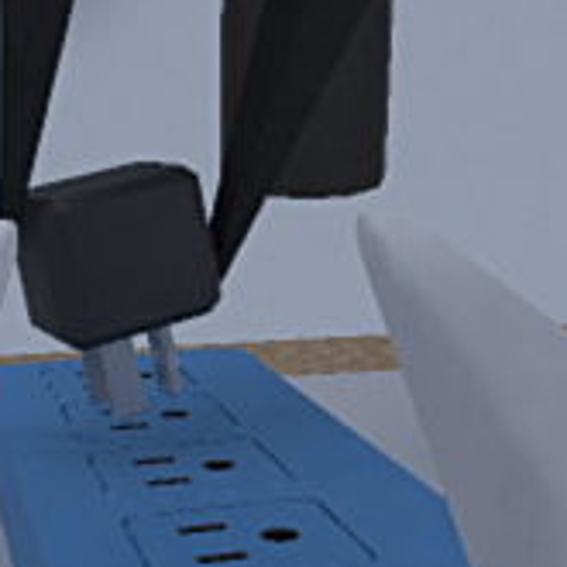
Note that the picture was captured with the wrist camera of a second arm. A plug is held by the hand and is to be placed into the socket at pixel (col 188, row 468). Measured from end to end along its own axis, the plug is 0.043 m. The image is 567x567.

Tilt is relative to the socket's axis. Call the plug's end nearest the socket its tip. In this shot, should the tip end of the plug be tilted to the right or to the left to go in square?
It should be tilted to the left.

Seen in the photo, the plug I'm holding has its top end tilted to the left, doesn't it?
Yes

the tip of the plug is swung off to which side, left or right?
right

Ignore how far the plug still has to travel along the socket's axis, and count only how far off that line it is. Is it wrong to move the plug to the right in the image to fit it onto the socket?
No

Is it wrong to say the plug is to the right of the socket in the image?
Yes

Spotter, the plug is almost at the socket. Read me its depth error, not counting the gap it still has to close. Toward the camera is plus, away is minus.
-10.7 mm

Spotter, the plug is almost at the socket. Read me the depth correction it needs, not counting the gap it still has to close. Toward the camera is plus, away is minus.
+10.7 mm

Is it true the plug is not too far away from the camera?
No
